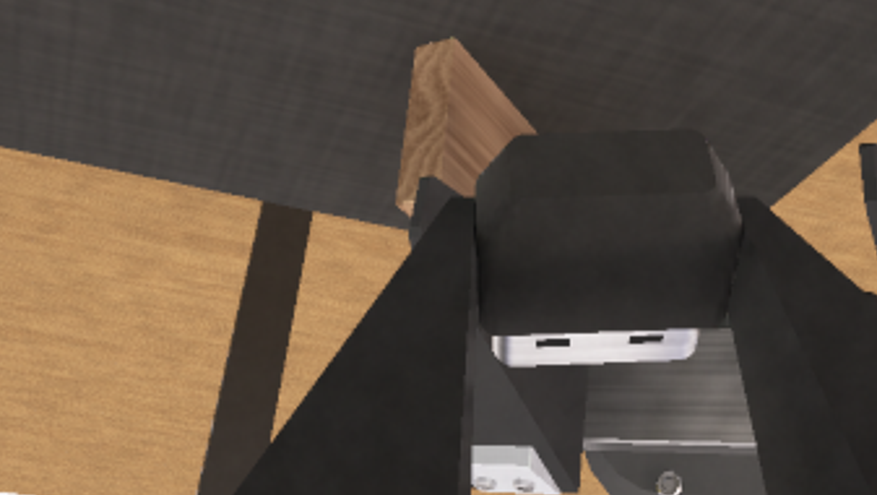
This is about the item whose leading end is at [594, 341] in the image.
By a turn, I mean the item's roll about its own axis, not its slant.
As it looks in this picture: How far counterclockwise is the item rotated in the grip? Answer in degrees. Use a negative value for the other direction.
2.3

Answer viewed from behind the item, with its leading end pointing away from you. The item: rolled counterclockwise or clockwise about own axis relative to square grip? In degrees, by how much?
counterclockwise, 2.3°

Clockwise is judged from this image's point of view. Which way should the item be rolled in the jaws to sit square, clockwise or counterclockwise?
clockwise
